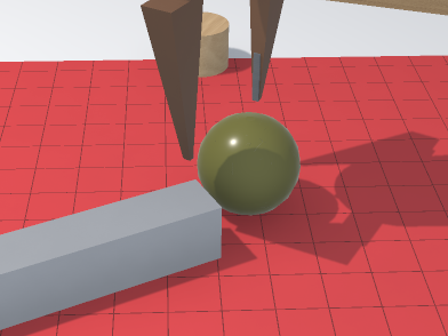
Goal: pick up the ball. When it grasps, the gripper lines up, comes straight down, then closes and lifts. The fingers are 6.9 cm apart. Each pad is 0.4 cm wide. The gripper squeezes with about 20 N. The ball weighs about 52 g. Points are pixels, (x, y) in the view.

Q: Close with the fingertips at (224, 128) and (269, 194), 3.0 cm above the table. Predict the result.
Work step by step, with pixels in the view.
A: Way in: clear.
The fingers overlap it by 2.5 cm from their tips.
Width at the pads: 5.3 cm
Once gripped, the pads press on it about 10° from head-on.
Weight: about 52 g
Center of mass: (248, 163), 0.2 cm horizontally from the middle of where it's gripped
The pads can hold that.
Answer: It's held firmly, and lifts cleanly.
